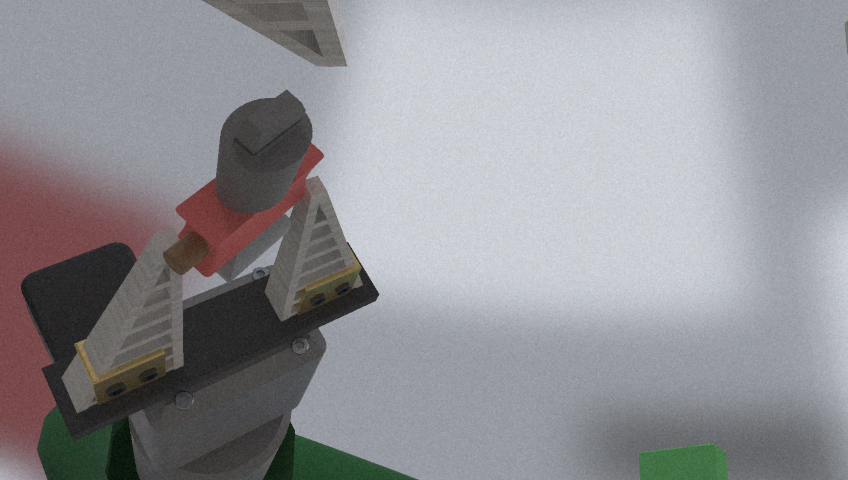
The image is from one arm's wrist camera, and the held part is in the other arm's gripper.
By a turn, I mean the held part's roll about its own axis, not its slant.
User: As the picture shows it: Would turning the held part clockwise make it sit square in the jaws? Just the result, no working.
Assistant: Yes
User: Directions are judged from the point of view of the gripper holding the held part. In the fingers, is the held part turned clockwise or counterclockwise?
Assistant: Clockwise
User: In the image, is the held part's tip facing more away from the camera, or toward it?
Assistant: Toward
